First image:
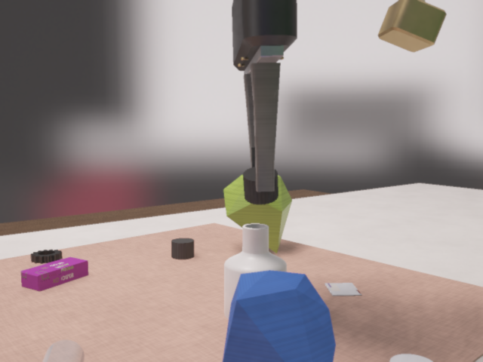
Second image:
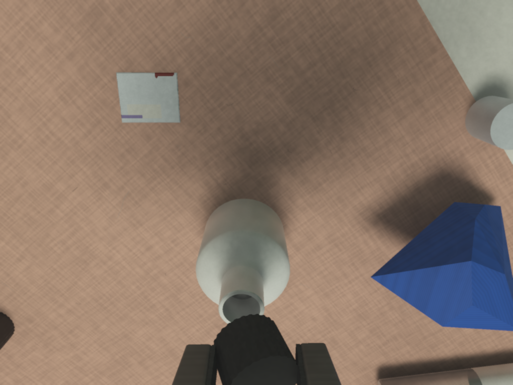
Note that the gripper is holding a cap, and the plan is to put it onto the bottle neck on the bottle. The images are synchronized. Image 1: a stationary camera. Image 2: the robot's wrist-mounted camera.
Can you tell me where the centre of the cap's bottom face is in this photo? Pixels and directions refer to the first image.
(261, 196)

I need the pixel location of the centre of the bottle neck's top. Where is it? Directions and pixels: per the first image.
(255, 226)

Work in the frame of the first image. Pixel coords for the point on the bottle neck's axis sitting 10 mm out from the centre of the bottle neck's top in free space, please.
(255, 212)

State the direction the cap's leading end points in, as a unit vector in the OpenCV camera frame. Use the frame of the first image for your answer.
[0.07, 0.89, 0.45]

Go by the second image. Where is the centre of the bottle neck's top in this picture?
(241, 309)

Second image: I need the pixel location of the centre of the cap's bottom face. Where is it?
(245, 341)

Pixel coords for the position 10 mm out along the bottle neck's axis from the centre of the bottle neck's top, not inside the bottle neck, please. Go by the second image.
(240, 327)

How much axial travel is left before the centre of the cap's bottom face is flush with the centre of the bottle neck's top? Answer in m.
0.0212 m

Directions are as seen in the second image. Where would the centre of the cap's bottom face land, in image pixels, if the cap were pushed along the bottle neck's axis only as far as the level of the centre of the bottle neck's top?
(246, 301)

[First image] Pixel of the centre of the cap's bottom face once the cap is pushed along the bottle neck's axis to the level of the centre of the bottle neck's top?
(261, 226)

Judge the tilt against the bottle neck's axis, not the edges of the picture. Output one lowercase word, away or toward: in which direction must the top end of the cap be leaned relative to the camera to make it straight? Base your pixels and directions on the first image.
away
